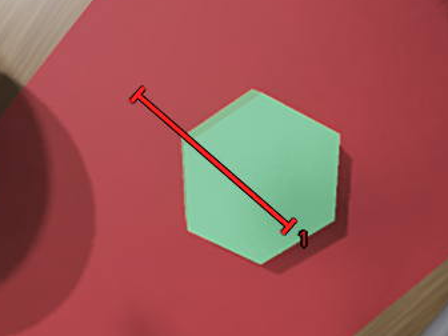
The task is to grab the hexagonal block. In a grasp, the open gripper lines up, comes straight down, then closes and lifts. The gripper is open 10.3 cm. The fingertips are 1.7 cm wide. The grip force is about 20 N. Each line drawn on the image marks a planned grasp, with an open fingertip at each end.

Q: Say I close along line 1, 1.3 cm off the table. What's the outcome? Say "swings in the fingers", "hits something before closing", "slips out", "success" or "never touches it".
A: hits something before closing
